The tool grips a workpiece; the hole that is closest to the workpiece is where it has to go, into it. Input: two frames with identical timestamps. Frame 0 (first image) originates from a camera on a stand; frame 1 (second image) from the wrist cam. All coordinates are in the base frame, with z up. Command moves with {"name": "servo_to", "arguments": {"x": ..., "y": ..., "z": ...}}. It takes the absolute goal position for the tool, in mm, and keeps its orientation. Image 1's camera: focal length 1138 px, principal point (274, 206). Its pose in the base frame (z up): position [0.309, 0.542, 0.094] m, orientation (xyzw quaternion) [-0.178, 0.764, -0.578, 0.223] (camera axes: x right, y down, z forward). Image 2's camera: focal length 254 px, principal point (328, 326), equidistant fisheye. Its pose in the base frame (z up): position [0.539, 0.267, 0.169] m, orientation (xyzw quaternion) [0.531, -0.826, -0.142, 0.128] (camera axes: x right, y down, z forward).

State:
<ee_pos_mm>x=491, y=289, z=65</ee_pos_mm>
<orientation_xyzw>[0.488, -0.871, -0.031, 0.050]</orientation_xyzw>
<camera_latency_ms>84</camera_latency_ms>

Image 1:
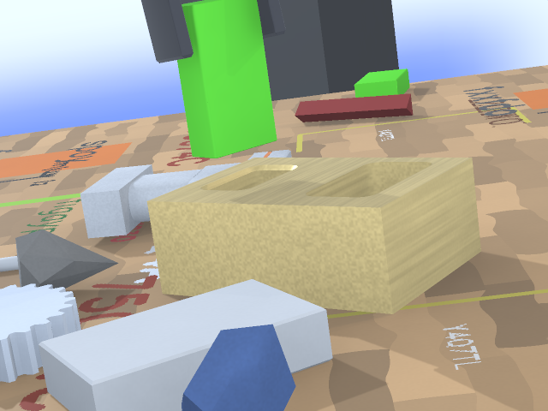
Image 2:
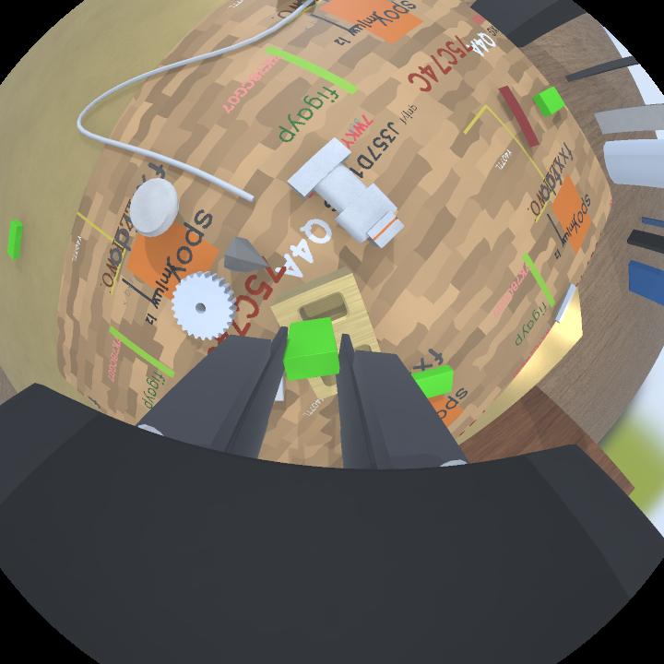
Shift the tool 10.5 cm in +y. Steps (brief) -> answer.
Now at x=491, y=289, z=65
Move by x=0, y=105, z=0
x: 491 + 0 = 491
y: 289 + 105 = 394
z: 65 + 0 = 65
Answer: {"name": "servo_to", "arguments": {"x": 491, "y": 394, "z": 65}}
